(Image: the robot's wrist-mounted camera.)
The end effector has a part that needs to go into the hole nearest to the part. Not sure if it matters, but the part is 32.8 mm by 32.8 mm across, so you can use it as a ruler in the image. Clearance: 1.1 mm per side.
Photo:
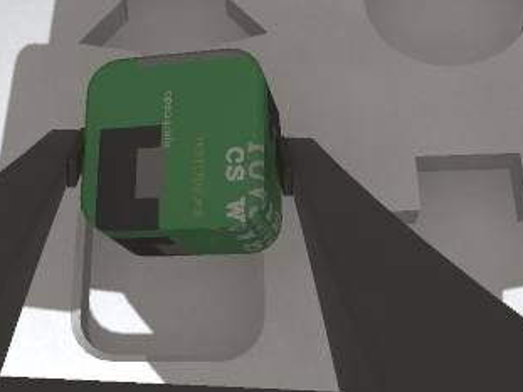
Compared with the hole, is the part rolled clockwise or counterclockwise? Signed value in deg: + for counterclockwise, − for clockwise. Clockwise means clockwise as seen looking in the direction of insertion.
-1.2
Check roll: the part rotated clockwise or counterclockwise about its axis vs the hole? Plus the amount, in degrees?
1.2° clockwise
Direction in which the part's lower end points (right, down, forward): [0.28, 0.31, 0.91]
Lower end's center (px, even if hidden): (199, 175)
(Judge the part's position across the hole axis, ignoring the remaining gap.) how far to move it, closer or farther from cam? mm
closer, 13.3 mm
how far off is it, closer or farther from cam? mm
farther, 13.3 mm
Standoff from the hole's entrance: 5.2 mm
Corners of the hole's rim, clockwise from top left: (86, 184), (253, 179), (257, 353), (76, 353)
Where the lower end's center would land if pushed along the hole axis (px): (202, 184)
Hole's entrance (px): (167, 264)
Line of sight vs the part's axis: 21.9°
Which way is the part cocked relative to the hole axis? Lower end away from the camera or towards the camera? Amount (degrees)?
0.9° away
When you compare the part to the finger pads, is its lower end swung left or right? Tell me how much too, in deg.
14.7° right
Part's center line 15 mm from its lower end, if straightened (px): (191, 145)
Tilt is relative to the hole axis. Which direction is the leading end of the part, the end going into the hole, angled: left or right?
right
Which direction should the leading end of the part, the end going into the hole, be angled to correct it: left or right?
left
